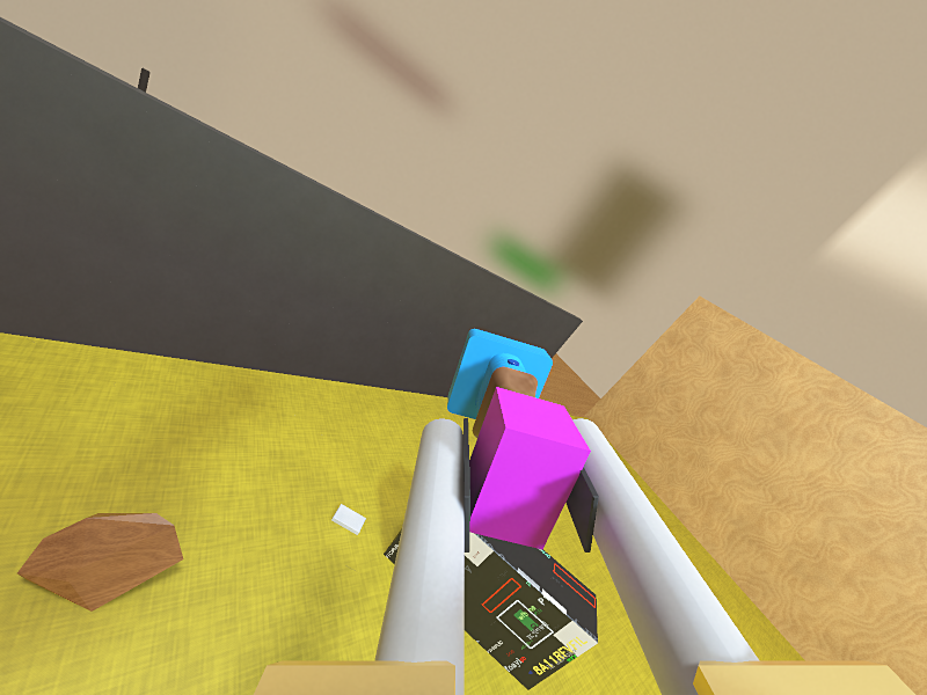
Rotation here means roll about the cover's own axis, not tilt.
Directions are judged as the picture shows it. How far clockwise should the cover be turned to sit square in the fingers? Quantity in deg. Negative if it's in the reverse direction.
-17

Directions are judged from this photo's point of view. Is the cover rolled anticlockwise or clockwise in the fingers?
Clockwise
